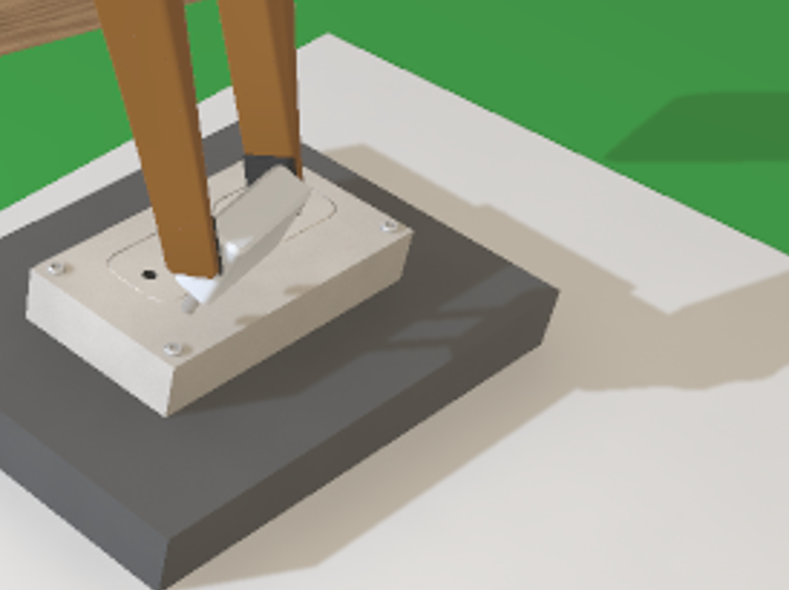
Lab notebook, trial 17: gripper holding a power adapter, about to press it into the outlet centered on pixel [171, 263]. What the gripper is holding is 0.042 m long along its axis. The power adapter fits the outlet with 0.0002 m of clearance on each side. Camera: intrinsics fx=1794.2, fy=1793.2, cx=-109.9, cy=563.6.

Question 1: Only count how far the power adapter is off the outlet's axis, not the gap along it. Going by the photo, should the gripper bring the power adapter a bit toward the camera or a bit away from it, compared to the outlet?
A bit away from the camera, 24 mm.
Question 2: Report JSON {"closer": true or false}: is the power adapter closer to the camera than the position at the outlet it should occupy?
{"closer": true}
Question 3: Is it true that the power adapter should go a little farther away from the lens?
Yes
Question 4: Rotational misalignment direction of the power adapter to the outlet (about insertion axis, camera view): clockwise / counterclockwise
counterclockwise
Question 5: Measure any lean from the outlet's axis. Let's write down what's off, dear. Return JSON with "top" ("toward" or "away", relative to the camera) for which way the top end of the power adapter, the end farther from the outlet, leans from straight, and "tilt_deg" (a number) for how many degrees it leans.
{"top": "toward", "tilt_deg": 14.9}
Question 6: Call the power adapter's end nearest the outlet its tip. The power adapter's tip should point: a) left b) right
b
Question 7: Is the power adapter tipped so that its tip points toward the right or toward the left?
Its tip points toward the left.
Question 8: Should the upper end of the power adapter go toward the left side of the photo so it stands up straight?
Yes
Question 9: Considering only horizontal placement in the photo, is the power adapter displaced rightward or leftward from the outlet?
It's displaced rightward.
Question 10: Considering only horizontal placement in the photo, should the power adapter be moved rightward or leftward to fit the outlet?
It should be moved leftward.
